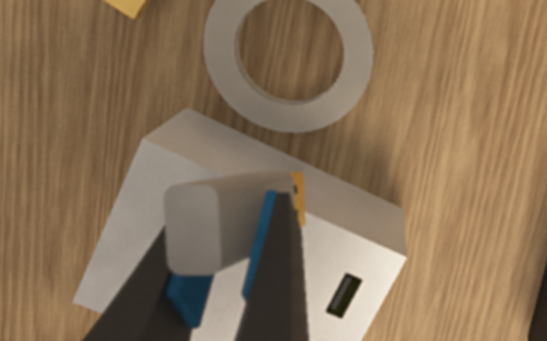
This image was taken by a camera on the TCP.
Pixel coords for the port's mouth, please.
[343, 295]
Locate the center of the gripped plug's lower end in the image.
[295, 198]
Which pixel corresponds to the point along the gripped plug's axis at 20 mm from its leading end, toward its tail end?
[259, 209]
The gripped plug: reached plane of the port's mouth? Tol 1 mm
no
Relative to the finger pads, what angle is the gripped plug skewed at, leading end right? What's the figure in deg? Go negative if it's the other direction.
+5
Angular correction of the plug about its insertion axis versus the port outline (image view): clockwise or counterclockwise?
clockwise
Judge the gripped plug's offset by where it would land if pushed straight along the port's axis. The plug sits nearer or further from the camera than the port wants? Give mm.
Nearer, 26.7 mm.
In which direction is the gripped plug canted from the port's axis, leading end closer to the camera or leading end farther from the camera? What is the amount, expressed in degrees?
9 degrees farther
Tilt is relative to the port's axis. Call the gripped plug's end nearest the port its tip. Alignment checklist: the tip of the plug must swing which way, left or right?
left
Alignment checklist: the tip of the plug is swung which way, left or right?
right
